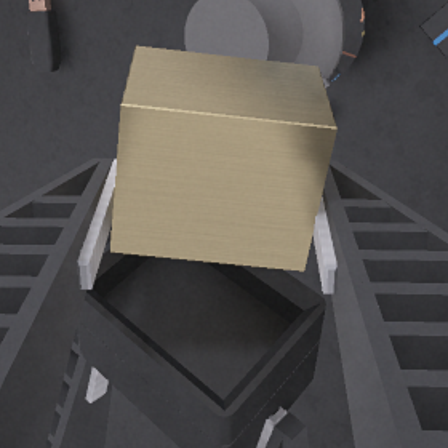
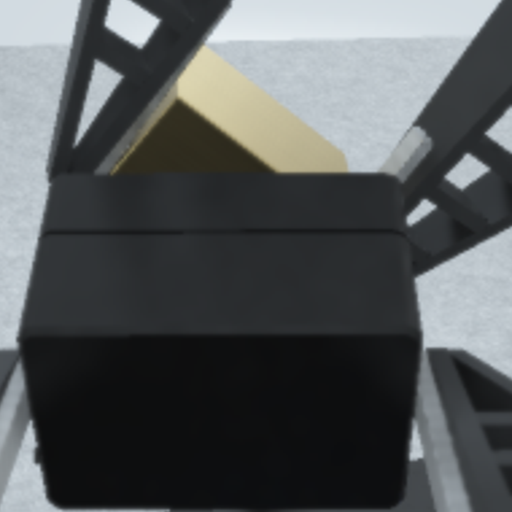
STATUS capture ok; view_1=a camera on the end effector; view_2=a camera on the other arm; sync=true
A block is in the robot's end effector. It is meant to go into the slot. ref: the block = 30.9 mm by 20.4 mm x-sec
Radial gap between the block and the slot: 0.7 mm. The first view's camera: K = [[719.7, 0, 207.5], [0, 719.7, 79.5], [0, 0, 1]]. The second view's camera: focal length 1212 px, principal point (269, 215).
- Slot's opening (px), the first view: (194, 291)
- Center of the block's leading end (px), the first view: (208, 222)
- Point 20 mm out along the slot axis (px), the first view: (192, 216)
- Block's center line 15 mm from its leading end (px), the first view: (219, 148)
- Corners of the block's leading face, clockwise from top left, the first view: (124, 178), (291, 196), (303, 272), (109, 252)
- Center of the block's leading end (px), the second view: (223, 224)
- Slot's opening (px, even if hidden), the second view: (228, 268)
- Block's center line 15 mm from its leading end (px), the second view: (221, 175)
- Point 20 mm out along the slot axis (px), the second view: (231, 164)
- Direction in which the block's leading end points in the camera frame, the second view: [0.05, 0.45, -0.89]
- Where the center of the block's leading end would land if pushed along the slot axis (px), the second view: (220, 298)
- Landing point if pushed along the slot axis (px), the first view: (208, 271)

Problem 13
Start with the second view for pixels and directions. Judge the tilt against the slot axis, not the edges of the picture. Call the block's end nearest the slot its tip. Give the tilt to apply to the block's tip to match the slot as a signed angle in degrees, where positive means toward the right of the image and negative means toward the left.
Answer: -2°

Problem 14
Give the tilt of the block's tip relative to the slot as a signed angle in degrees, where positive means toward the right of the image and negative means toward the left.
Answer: +2°

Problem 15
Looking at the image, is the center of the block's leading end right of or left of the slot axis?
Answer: Left

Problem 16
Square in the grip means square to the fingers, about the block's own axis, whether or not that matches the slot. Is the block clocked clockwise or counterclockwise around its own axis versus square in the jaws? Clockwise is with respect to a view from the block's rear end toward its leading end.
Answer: Counterclockwise

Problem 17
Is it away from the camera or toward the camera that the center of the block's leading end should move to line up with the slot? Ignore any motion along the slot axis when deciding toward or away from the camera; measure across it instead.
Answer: Toward

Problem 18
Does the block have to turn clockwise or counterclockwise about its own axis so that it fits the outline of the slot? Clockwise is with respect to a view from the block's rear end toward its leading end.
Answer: Clockwise

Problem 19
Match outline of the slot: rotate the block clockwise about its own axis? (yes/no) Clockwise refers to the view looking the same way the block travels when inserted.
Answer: Yes

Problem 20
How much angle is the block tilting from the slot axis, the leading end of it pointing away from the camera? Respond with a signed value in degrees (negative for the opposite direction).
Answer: -13

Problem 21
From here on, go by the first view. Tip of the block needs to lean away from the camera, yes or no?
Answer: Yes
